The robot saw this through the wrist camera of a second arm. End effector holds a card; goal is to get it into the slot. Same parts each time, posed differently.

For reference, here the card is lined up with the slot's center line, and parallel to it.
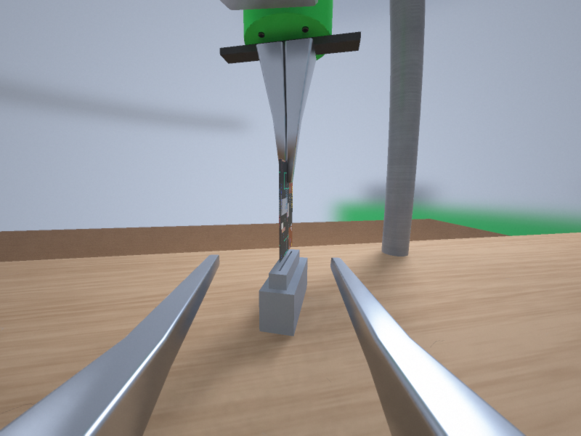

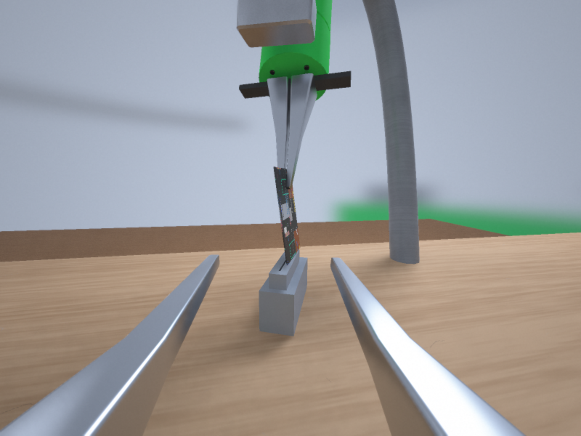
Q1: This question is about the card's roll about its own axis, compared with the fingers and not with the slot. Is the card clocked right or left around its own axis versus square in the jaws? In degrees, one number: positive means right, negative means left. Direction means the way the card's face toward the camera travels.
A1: 0
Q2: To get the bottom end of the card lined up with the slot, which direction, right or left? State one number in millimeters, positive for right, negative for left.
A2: -8

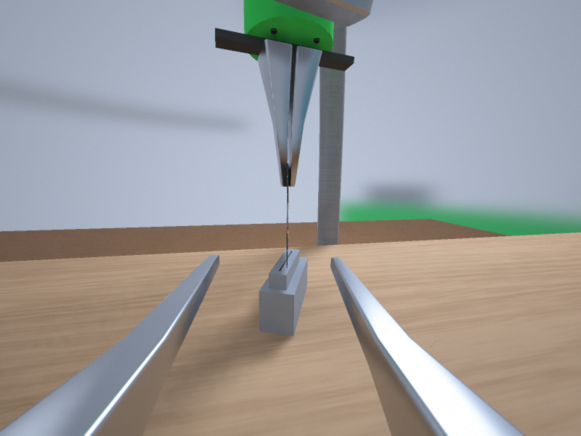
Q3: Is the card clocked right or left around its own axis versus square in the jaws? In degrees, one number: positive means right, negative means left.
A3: -18
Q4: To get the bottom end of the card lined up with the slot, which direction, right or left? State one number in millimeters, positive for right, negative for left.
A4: -1

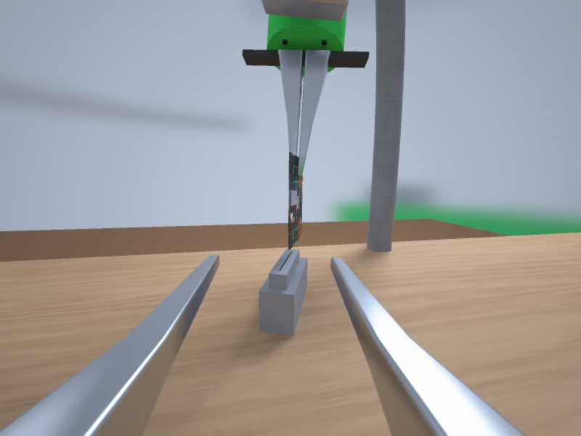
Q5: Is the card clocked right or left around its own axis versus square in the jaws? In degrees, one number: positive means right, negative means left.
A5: -10
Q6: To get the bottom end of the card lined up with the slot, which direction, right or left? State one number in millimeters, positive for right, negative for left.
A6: -9

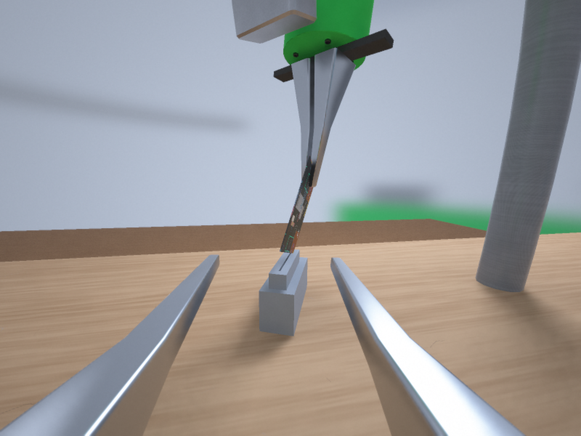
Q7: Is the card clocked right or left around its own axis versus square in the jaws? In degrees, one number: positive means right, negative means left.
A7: 28
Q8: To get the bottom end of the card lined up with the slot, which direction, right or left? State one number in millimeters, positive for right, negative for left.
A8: -1

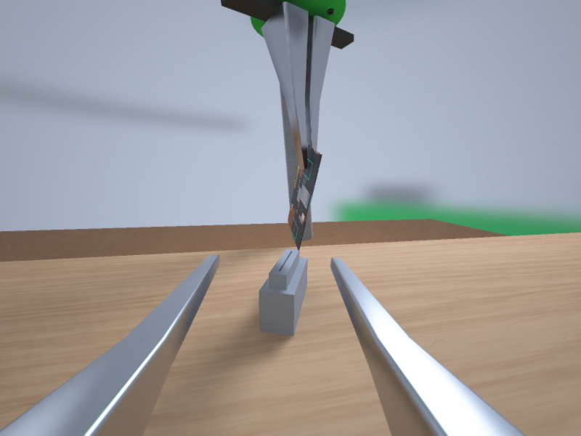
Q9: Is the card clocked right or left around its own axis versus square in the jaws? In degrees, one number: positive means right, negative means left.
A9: -25
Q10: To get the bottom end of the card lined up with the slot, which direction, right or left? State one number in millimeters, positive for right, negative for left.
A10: -6

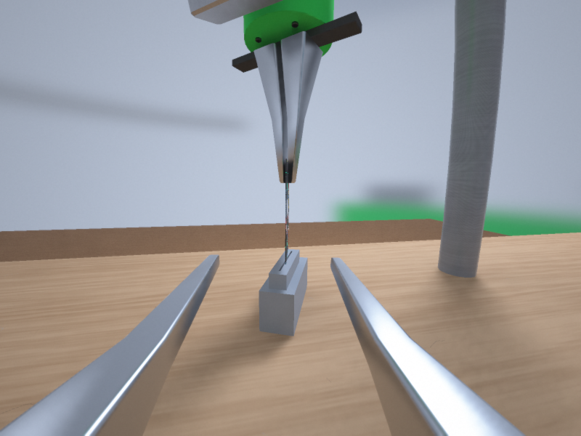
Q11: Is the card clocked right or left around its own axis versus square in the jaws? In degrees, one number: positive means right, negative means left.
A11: 30
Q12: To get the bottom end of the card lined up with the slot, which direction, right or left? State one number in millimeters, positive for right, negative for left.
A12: -1

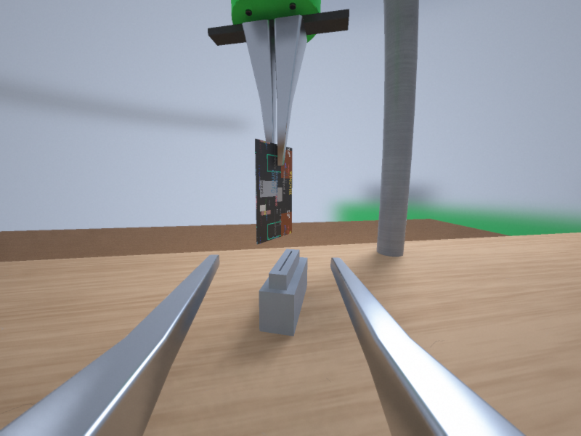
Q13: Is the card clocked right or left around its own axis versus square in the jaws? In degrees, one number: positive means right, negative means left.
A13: -21
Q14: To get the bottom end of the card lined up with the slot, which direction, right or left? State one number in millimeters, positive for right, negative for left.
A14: 10
